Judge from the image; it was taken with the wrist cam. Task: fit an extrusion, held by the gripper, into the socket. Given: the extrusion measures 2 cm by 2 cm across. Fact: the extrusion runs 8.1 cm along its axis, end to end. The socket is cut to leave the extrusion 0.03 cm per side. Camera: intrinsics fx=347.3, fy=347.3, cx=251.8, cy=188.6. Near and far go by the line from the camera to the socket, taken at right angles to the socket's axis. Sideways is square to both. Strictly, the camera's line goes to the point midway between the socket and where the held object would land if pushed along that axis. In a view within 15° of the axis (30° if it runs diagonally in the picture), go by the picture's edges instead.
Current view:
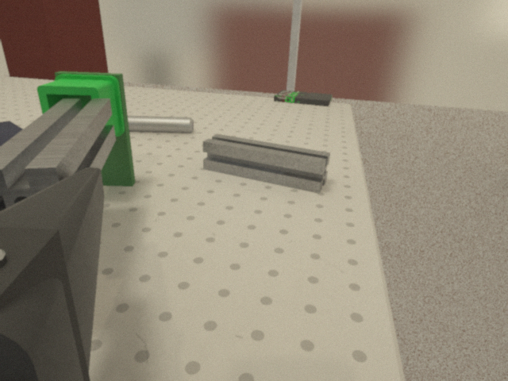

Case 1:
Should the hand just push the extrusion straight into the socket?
No. Swing the extrusion's tail end 6° toward the top of the picture and 8° further from the camera, pivoting on its leading end. Shift the extrusion 5.4 mm toward the top of the picture and 8.9 mm further from the camera. Then push it straight in.

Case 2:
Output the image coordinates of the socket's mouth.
(72, 116)

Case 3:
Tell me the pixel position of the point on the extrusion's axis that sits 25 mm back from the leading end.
(76, 137)

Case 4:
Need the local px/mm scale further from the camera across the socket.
1.9

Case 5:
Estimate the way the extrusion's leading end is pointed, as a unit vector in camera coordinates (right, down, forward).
[-0.19, -0.45, 0.87]

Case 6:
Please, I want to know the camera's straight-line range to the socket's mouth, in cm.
19.2 cm

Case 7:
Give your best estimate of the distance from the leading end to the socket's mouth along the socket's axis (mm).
4.9

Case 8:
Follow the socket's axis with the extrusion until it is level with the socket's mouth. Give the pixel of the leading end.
(94, 117)

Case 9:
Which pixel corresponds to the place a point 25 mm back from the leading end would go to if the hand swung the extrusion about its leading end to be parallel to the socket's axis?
(65, 135)

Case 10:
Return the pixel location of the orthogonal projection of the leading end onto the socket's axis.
(67, 119)

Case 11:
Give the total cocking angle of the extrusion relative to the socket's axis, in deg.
10
